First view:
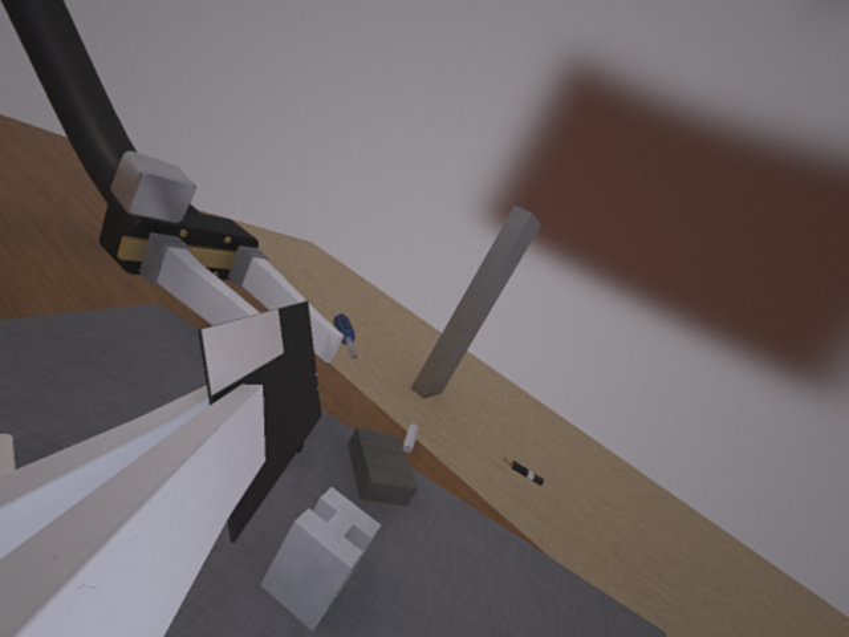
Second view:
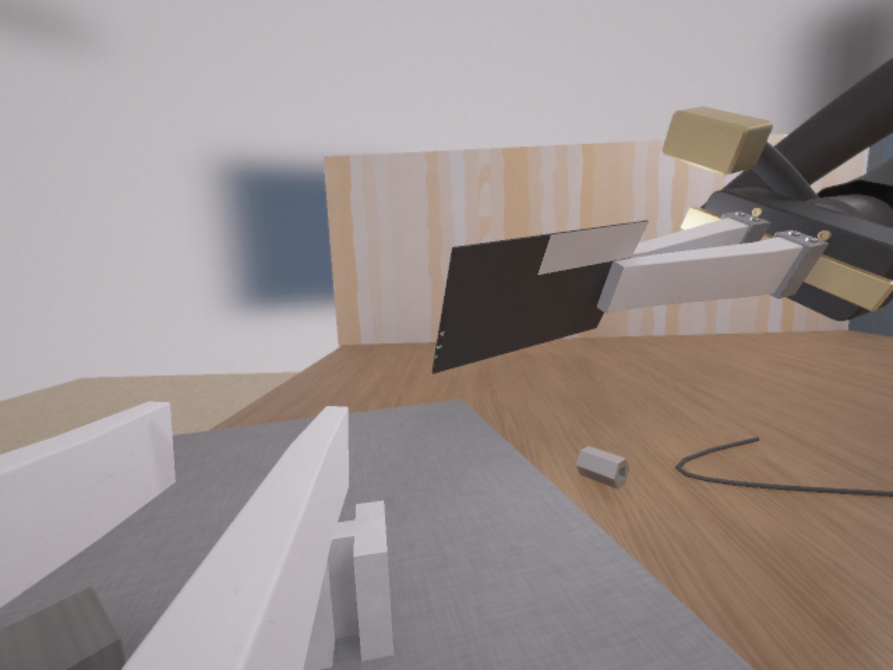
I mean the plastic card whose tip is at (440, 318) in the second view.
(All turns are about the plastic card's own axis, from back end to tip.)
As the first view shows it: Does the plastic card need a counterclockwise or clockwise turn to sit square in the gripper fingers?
Clockwise
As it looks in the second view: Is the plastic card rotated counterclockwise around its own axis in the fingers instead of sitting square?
No
